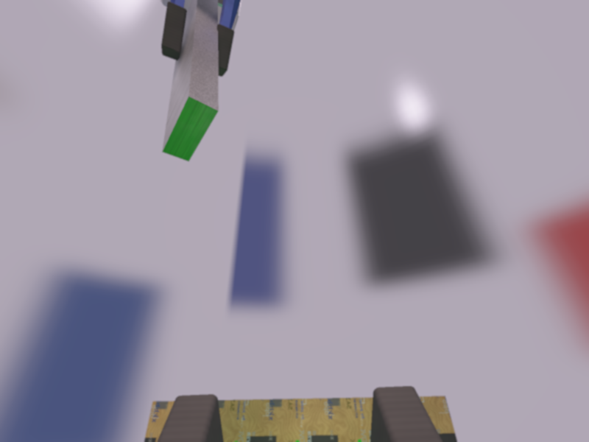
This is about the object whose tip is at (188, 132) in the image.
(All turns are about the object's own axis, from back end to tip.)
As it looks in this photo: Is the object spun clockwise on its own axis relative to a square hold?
yes
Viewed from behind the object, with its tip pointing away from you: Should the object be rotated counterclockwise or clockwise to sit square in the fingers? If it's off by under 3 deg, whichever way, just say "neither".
clockwise
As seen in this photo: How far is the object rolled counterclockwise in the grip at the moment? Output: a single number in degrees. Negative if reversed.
-11
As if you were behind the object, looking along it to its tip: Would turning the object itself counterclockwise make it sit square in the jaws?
no
